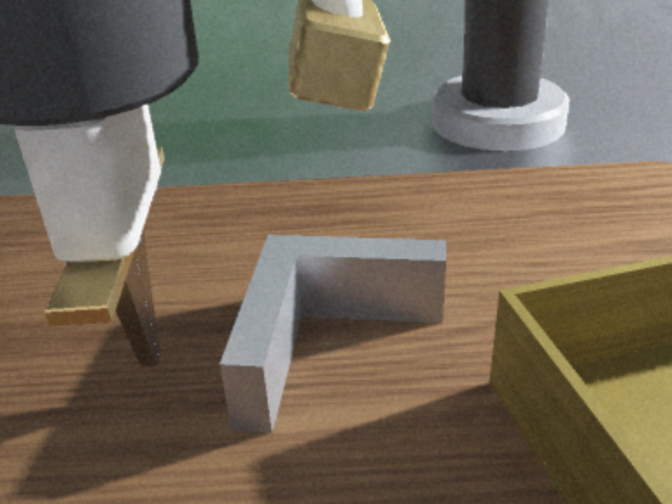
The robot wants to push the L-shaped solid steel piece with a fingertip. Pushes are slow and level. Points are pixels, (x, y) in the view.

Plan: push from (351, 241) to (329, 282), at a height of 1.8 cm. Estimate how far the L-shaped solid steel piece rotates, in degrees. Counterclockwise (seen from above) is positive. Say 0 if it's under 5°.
0
